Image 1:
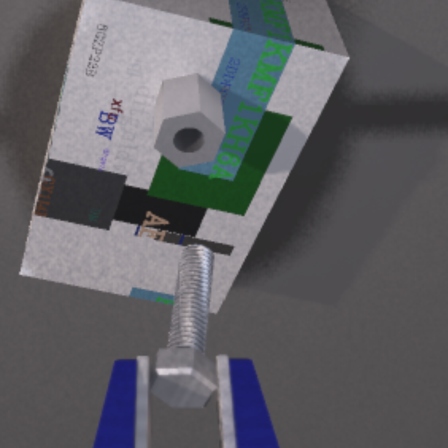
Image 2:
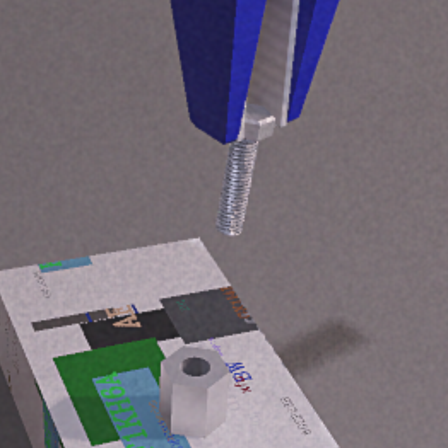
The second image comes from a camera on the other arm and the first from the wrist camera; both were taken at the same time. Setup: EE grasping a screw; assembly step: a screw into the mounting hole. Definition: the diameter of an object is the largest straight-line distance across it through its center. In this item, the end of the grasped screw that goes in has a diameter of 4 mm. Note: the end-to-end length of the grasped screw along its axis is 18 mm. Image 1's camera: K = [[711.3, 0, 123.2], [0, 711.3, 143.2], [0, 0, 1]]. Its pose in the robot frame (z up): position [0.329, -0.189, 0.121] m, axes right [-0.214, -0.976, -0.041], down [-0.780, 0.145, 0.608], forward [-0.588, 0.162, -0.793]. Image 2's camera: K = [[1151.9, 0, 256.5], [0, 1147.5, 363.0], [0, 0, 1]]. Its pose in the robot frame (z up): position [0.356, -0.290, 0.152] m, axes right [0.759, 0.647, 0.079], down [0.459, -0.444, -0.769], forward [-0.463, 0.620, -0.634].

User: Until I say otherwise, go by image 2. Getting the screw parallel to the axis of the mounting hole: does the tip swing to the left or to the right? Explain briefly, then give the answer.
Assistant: Tip at (228, 229)
10 mm back along its center line: (239, 166)
If it were straight, that would be at (232, 168)
The difference has a component of 7.0 px to the right
At about 7.25 px/mm, that's 7.0 / 7.25 = 1.0 mm
Its rear end leans asin(1.0 / 10) = 6° that way, so its tip points to the left
So: right
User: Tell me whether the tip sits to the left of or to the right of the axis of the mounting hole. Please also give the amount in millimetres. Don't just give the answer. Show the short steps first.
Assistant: Tip at (228, 229), mounting hole at (195, 366)
Gap along the axis ≈ 29.6 mm
Pushed straight in, it lands at (216, 385)
Its miss has a component of 22.4 px to the right
Scale that way ≈ 6.22 px/mm
Offset = 22.4 / 6.22 = 3.6 mm
So: right, 3.6 mm
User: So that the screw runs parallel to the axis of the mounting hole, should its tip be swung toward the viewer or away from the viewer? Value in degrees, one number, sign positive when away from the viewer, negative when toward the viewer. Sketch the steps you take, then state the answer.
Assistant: If it were straight, the screw would be seen about 57° from end-on
It's seen about 62° from end-on
Its rear end leans 62 - 57 = 5° away from the viewer, so its tip points toward the viewer
So: 5
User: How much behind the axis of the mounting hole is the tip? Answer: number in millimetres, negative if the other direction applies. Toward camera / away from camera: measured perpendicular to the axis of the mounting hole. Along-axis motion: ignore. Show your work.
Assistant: Image 2: tip at (228, 229), mounting hole at (195, 366)
Image 1: tip at (197, 255), mounting hole at (189, 140)
Let g be the gap along the axis, d the offset away from image 2's camera, and s the offset to the right in image 2
s ≈ 3.6 mm
In image 2 it looks 20.0 mm out along the axis: 0.77 g + 0.64 d - 0.01 s = 20.0
In image 1 it looks 0.3 mm across the axis (right is positive): -0.69 d - 0.73 s = 0.3
Solving: g = 29.5 mm, d = -4.2 mm
So: -4.2
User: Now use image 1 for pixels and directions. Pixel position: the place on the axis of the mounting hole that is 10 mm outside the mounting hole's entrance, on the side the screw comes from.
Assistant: (191, 182)
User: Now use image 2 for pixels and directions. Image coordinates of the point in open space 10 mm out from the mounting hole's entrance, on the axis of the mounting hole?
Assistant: (198, 318)
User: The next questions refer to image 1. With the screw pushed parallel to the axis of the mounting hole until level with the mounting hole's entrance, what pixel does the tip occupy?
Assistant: (189, 111)
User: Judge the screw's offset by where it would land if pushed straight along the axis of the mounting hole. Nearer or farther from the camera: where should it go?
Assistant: farther
